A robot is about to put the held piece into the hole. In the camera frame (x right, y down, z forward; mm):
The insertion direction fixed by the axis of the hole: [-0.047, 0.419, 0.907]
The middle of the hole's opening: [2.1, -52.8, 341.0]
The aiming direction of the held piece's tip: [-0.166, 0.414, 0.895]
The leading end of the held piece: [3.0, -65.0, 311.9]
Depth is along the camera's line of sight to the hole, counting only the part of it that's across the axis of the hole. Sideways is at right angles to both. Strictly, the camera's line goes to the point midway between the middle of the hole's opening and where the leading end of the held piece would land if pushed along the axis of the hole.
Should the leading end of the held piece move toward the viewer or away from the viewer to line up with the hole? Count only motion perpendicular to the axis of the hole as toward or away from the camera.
away

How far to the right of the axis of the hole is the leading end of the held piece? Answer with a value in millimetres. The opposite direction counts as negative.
-0.5

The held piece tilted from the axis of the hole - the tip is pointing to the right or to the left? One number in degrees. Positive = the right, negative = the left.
-7
